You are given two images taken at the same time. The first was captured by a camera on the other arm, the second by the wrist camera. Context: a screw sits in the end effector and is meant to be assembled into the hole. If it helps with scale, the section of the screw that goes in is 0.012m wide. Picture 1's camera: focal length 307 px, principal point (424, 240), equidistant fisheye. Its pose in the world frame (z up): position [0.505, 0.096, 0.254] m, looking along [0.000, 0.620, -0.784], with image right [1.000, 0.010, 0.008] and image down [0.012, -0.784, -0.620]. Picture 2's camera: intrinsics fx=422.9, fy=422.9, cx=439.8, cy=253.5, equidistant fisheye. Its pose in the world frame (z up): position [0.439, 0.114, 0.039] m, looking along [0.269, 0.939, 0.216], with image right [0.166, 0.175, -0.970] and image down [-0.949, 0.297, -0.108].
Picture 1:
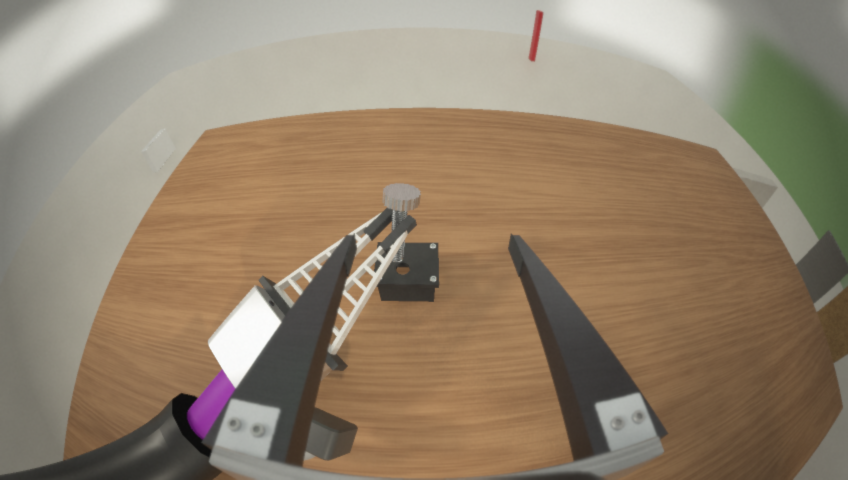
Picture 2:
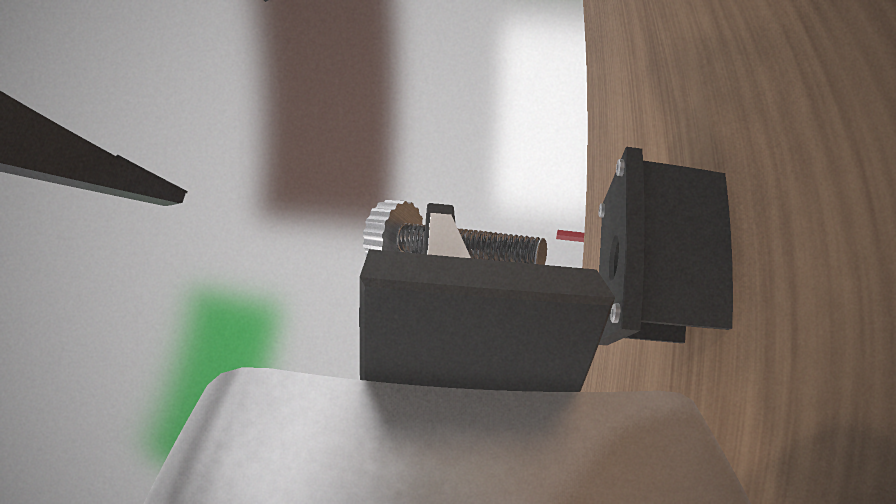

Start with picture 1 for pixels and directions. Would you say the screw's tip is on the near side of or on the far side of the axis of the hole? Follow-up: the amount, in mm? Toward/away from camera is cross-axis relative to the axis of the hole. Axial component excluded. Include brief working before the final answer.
Picture 1: tip at (396, 258), hole at (402, 267)
Picture 2: tip at (542, 255), hole at (613, 258)
Let g be the gap along the axis, d the offset away from picture 1's camera, and s the offset to the right in picture 1
s ≈ -5.0 mm
In picture 1 it looks 8.6 mm out along the axis: 0.55 g + 0.84 d + 0.01 s = 8.6
In picture 2 it looks 23.6 mm out along the axis: 0.98 g + 0.17 d + 0.08 s = 23.6
Solving: g = 25.6 mm, d = -6.5 mm
=> 6.5 mm to the near side

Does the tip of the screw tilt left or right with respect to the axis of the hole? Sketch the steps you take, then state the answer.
Tip at (396, 258)
50 mm back along its center line: (400, 208)
If it were straight, that would be at (392, 219)
The difference has a component of 9.5 px right
At about 1.31 px/mm, that's 9.5 / 1.31 = 7.3 mm
Its tail end leans asin(7.3 / 50) = 8° that way, so its tip points left
=> left

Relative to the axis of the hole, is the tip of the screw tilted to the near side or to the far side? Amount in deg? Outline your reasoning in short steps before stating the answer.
If it were straight, the screw would be seen about 35° from end-on
It's seen about 51° from end-on
Its tail end leans 51 - 35 = 16° to the far side, so its tip points to the near side
=> 16° to the near side

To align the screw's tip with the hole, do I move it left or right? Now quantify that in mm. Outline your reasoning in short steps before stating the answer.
Tip at (396, 258), hole at (402, 267)
Gap along the axis ≈ 25.6 mm
Pushed straight in, it lands at (398, 273)
Its miss has a component of 5.3 px left
Scale that way ≈ 1.06 px/mm
Offset = 5.3 / 1.06 = 5.0 mm
=> 5.0 mm right
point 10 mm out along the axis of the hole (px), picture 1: (402, 261)
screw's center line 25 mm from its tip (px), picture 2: (475, 246)
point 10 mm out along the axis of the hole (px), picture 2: (586, 255)
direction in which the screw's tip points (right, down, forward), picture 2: [0.86, 0.12, -0.50]
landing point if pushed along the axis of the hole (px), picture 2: (617, 263)
